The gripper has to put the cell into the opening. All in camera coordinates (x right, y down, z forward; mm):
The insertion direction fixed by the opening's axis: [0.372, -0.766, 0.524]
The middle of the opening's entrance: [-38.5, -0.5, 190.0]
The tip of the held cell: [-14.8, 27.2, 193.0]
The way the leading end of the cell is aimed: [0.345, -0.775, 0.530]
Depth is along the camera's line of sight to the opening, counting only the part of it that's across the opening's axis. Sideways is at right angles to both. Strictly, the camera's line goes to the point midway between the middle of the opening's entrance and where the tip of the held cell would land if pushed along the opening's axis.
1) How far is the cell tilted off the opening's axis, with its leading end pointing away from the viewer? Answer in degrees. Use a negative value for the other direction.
0.6

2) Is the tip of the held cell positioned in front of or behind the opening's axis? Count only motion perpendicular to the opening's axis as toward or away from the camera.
Behind

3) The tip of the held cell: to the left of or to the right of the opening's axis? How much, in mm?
34.4 mm right

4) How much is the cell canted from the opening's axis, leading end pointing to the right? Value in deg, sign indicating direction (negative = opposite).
-1.6
